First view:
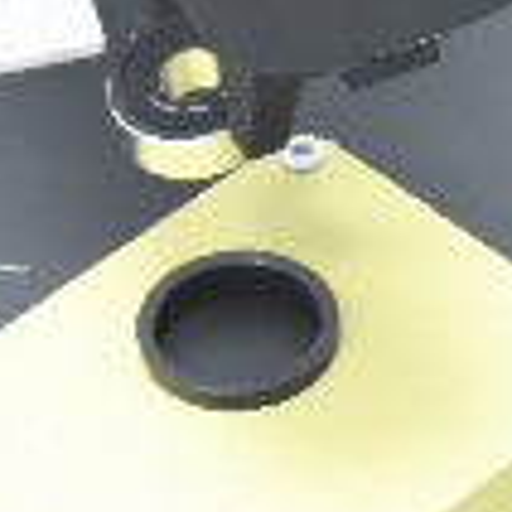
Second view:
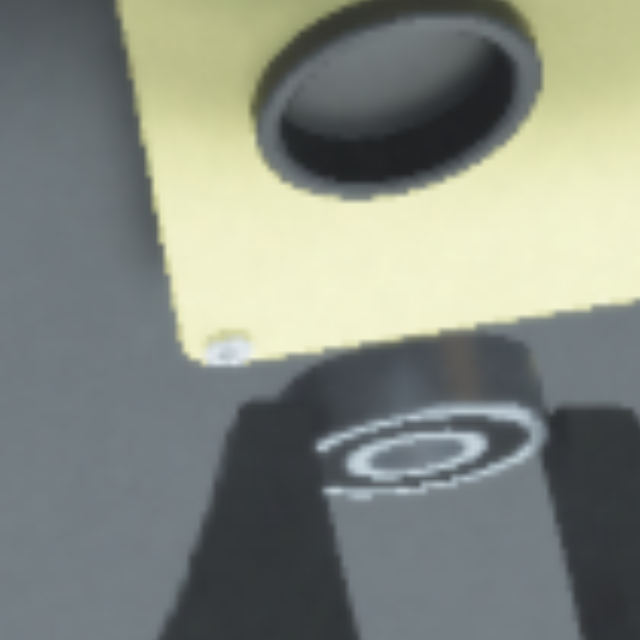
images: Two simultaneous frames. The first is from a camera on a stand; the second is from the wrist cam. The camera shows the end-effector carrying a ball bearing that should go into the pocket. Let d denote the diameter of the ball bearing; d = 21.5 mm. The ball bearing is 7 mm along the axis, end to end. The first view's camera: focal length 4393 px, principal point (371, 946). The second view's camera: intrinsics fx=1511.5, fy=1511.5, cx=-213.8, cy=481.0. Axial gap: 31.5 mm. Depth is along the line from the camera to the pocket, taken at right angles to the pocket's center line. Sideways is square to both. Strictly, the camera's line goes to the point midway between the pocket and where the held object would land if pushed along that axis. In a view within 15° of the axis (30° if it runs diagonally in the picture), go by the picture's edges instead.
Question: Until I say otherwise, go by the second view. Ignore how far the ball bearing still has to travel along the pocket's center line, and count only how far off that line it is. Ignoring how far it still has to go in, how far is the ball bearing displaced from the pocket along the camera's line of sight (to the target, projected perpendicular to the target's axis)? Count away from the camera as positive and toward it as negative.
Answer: -2.3 mm
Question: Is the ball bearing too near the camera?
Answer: Yes
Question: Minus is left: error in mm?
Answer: -4.6 mm
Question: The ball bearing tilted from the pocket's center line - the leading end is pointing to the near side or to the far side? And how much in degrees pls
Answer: 9.3° to the near side
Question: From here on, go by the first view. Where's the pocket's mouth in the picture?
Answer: (236, 318)
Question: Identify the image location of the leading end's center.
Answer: (201, 111)
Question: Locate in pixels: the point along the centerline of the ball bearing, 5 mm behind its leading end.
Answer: (193, 84)
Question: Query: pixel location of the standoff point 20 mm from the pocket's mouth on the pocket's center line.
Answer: (225, 204)
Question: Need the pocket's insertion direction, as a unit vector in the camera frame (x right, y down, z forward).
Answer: [0.05, 0.61, 0.79]
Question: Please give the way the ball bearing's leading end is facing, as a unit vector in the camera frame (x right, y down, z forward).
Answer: [0.17, 0.50, 0.85]
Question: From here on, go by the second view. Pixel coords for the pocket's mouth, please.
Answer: (396, 115)
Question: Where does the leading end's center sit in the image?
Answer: (402, 385)
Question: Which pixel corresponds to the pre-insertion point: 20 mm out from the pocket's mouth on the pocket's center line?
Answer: (435, 280)
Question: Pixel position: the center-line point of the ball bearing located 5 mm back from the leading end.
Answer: (412, 437)
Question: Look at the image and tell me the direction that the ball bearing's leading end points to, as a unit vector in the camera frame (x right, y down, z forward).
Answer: [-0.04, -0.94, 0.34]
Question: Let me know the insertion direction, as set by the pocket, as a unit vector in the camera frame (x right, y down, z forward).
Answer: [0.01, -0.88, 0.48]
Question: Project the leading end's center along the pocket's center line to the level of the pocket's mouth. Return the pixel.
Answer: (343, 115)
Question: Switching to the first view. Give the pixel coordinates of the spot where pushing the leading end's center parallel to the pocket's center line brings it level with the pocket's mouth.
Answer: (220, 293)
